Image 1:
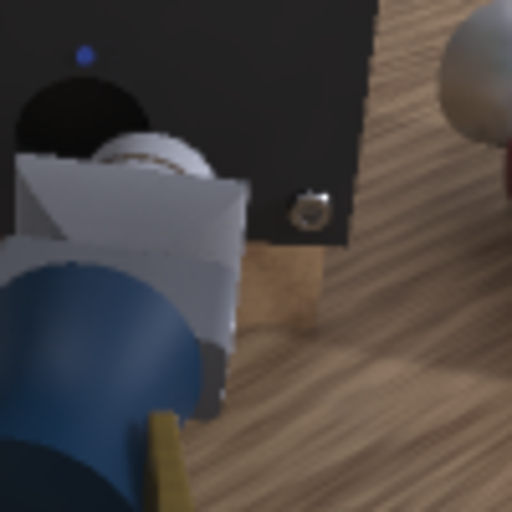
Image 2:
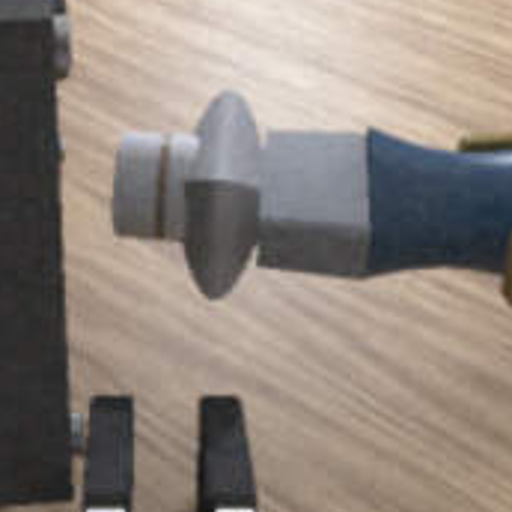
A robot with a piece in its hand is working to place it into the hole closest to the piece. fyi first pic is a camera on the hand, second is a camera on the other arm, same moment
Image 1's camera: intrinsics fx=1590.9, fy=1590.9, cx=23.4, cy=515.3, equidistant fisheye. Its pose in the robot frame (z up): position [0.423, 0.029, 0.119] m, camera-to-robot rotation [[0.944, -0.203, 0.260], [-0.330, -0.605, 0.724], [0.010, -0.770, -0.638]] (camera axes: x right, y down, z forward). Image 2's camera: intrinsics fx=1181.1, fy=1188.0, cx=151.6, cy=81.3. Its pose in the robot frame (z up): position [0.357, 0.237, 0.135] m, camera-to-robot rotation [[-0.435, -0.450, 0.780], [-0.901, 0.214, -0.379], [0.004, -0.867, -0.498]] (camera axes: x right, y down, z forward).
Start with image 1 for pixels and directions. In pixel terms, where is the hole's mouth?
(82, 139)
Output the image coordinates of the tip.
(151, 191)
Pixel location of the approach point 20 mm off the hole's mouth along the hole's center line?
(86, 219)
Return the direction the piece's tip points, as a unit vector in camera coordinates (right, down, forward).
[0.24, -0.62, 0.75]
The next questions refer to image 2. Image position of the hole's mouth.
(58, 207)
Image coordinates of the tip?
(119, 184)
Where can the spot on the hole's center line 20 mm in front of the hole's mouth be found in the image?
(196, 199)
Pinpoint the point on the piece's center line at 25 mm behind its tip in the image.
(286, 196)
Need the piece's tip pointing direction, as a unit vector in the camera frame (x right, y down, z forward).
[-0.99, -0.07, 0.11]
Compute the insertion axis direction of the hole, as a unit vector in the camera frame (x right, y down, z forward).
[-0.99, 0.05, -0.09]
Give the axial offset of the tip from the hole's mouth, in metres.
0.009
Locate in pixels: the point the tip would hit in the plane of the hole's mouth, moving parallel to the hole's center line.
(57, 187)
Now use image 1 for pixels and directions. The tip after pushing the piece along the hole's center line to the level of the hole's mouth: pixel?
(147, 155)
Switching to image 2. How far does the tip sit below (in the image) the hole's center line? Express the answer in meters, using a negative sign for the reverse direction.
-0.003
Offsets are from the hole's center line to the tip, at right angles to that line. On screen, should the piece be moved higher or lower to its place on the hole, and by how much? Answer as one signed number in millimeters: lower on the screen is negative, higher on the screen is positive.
-3 mm
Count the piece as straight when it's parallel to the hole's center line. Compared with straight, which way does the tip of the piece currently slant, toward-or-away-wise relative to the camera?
Away from the camera
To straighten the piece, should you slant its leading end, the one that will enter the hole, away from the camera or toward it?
toward
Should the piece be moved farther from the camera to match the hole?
No
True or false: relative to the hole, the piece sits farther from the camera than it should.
True
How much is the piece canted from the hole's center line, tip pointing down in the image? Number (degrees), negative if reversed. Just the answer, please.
-8
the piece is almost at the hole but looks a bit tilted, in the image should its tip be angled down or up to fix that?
its tip should be angled down.
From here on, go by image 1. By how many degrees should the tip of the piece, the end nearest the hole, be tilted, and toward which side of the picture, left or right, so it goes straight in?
13° to the left
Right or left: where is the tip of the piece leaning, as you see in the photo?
right
